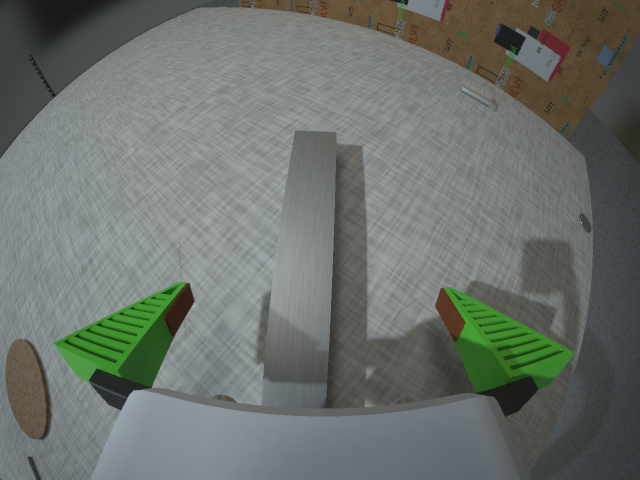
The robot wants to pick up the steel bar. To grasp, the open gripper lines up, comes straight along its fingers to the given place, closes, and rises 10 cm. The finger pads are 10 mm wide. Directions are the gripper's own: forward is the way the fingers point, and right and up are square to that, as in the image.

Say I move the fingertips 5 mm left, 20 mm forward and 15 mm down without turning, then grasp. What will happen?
It's held firmly, and lifts cleanly.

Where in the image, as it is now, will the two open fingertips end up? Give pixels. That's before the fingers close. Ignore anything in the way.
(205, 292) and (406, 297)

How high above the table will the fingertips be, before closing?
9 mm

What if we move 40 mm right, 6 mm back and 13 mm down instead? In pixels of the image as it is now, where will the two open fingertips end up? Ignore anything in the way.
(284, 332) and (502, 319)

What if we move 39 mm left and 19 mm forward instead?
(144, 265) and (343, 274)

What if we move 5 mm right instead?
(203, 293) and (447, 296)

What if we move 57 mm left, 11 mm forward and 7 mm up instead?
(110, 257) and (302, 268)

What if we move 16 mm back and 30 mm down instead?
(197, 366) and (429, 370)

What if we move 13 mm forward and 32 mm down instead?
(216, 326) and (412, 330)

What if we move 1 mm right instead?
(194, 292) and (439, 296)
